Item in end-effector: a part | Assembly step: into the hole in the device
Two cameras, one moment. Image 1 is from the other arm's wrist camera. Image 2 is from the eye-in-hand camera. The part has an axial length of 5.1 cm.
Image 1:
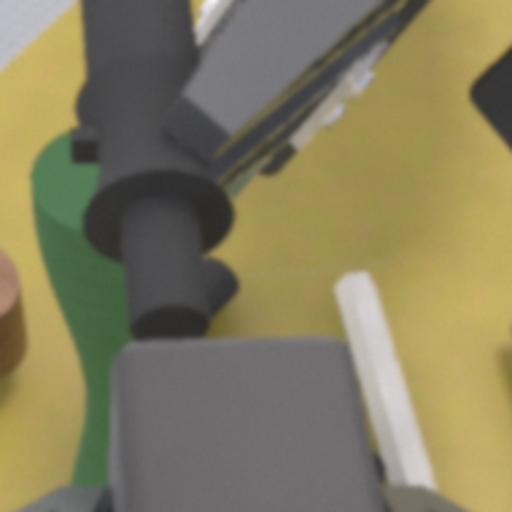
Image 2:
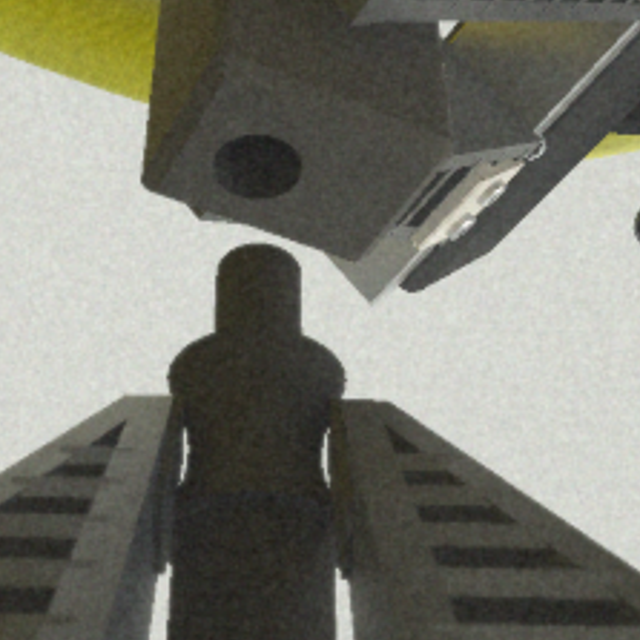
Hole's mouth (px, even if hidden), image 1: (209, 430)
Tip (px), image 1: (170, 328)
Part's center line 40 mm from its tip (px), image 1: (141, 52)
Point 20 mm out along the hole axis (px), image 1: (190, 269)
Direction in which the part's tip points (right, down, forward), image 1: [0.12, 0.86, -0.50]
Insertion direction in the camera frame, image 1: [0.12, 0.86, -0.50]
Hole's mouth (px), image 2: (257, 167)
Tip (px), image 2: (258, 270)
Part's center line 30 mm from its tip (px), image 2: (253, 533)
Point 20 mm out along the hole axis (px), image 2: (253, 315)
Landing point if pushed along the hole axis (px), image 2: (260, 192)
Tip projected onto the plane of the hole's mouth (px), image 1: (180, 422)
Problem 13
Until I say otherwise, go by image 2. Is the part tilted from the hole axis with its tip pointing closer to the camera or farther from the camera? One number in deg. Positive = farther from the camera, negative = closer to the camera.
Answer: 0.0
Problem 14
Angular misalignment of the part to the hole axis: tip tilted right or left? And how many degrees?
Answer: 0.0°
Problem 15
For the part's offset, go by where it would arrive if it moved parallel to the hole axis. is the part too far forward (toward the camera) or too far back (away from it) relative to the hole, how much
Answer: too far back, 3.6 mm
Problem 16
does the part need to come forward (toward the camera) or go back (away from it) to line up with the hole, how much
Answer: forward, 3.6 mm
